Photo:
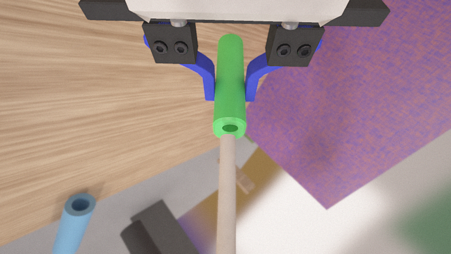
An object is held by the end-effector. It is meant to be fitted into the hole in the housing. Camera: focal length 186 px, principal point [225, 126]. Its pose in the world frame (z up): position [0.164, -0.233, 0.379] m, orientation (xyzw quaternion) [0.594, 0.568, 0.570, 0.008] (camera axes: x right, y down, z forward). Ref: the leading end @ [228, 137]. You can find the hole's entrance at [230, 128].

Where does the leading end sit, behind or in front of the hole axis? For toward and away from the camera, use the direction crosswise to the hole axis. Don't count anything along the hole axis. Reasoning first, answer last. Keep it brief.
Leading end at [228, 137], hole at [230, 128]
Gap along the axis ≈ 8.8 mm
Pushed straight in, it lands at [228, 119]
Its miss has a component of 9.1 px toward the viewer
Scale that way ≈ 1.07 px/mm
Offset = 9.1 / 1.07 = 8.5 mm
Final answer: in front
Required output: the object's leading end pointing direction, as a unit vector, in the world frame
[-0.26, 0.63, -0.73]
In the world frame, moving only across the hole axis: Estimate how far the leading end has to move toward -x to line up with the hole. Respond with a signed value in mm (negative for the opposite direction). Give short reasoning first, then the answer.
Move to the right ≈ 0.9 mm, along [-0.30, 0.67, 0.68]
Move away from the viewer ≈ 8.5 mm, along [0.92, 0.39, 0.02]
x: 0.9 × -0.3 + 8.5 × 0.92 = 7.6 mm
Final answer: -7.6
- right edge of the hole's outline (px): [238, 128]
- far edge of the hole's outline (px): [230, 132]
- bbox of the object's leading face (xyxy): [220, 133, 235, 140]
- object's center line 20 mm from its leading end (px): [227, 186]
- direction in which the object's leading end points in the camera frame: [0.02, -0.88, 0.48]
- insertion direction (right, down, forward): [0.02, -0.88, 0.48]
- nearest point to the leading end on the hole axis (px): [229, 145]
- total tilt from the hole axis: 0 deg
